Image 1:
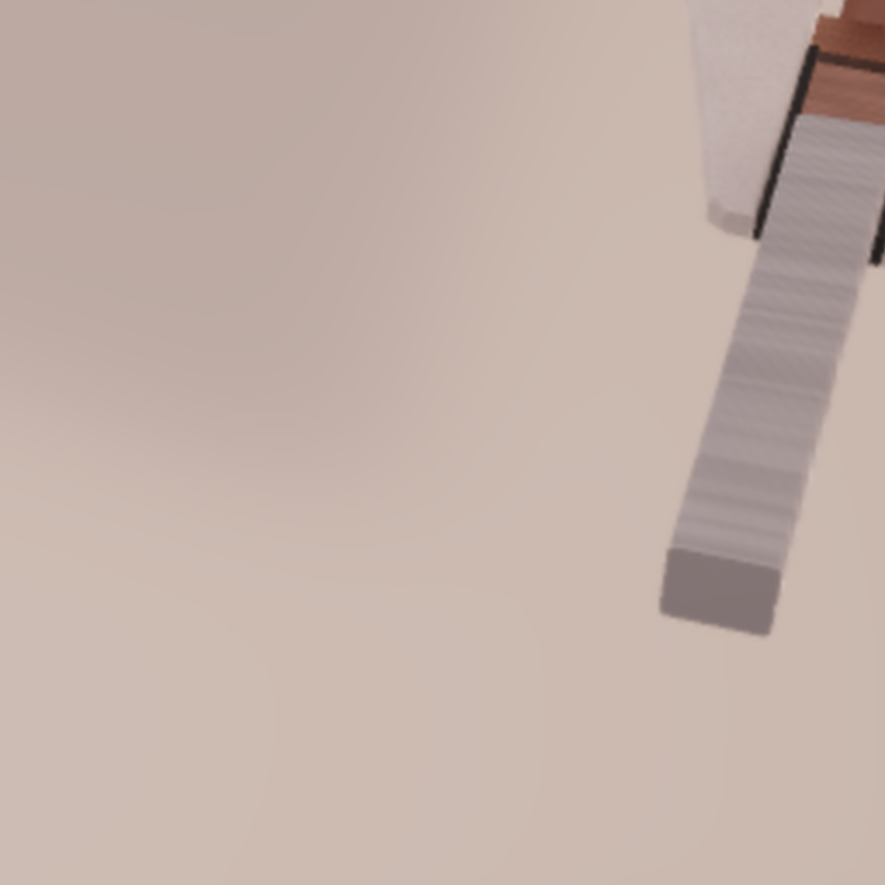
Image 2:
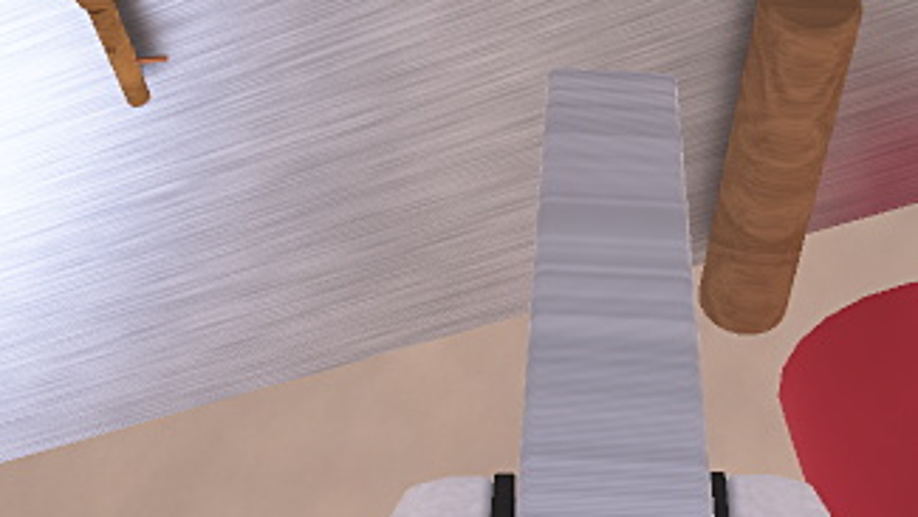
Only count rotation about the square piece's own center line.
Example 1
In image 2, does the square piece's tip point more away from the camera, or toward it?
away

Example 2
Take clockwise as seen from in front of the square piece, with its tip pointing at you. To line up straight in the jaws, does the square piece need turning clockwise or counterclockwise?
clockwise

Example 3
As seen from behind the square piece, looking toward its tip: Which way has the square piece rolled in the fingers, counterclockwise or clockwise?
clockwise

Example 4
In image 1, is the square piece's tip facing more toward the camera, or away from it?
toward
